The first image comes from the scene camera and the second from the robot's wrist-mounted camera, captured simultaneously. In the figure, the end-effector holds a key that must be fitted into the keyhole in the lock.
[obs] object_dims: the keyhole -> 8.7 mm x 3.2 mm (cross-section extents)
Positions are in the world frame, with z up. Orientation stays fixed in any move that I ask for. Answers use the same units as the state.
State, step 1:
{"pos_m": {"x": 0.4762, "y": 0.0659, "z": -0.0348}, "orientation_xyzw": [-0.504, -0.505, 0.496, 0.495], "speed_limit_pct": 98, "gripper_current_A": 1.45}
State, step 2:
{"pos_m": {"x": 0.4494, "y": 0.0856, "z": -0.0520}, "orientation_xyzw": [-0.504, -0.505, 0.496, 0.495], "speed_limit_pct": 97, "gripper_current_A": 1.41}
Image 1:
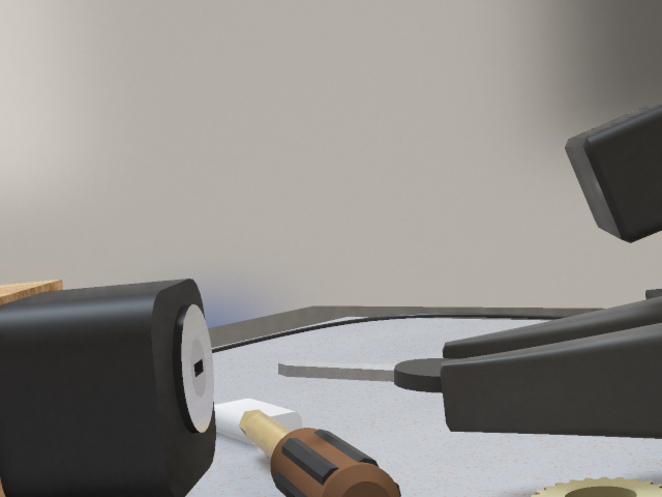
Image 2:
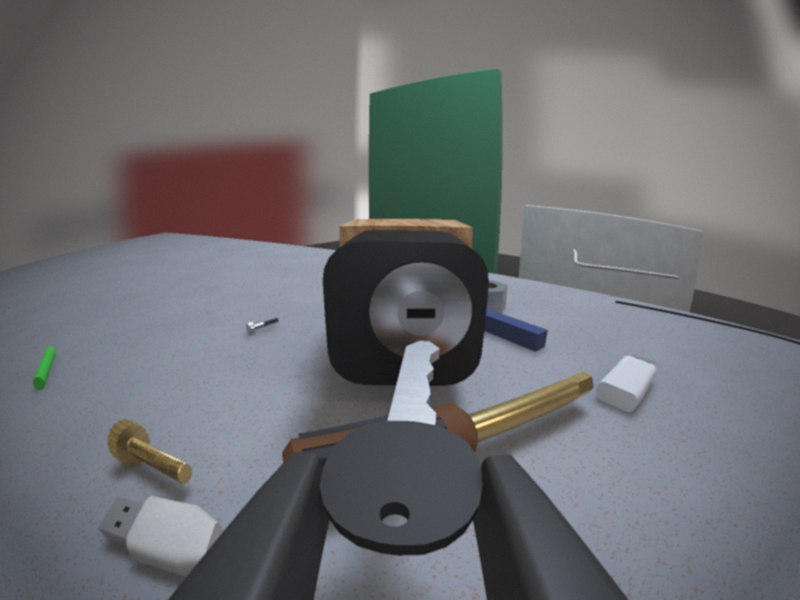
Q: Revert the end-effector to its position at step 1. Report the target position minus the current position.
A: {"x": 0.0268, "y": -0.0197, "z": 0.0172}
